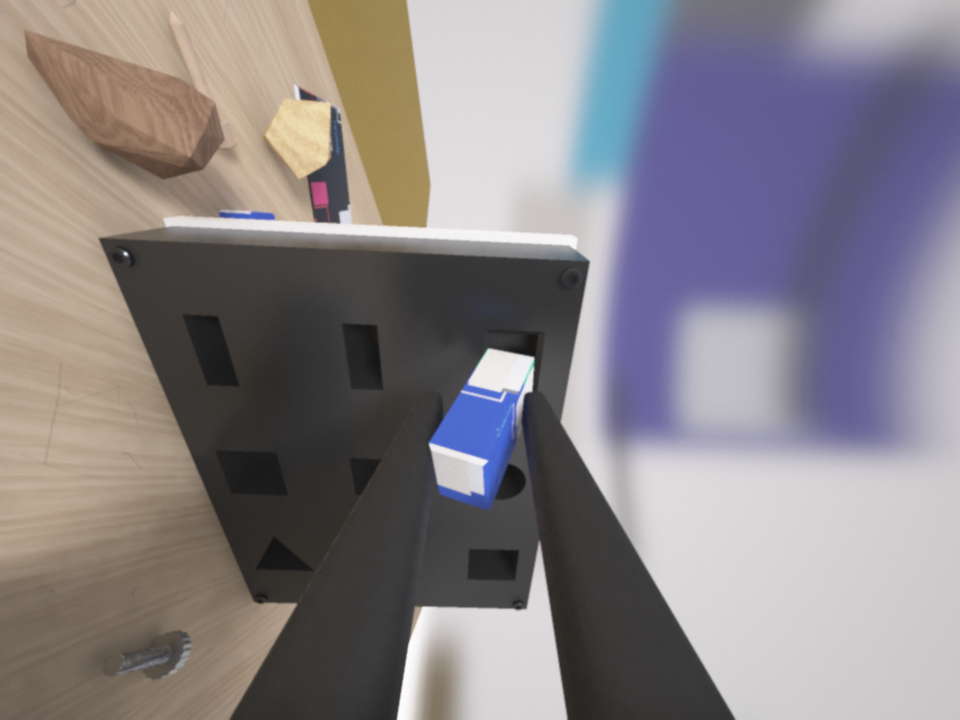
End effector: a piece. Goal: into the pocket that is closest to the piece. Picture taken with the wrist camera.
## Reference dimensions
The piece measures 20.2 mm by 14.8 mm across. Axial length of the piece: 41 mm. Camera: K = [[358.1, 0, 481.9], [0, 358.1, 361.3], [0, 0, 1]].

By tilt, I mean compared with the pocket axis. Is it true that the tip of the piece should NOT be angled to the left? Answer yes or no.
no
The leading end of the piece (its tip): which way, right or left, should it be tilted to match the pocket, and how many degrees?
Left, 23°
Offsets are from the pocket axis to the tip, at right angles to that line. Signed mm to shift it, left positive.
-0.9 mm
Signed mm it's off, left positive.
0.9 mm
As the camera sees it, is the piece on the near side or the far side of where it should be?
the near side
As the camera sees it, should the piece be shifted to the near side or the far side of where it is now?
the far side
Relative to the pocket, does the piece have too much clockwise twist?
No.
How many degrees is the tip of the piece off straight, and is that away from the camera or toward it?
8°, toward the camera
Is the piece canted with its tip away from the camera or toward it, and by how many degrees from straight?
Tip toward the camera, 8°
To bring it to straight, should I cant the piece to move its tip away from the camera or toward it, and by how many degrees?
Tip away from the camera, 8°
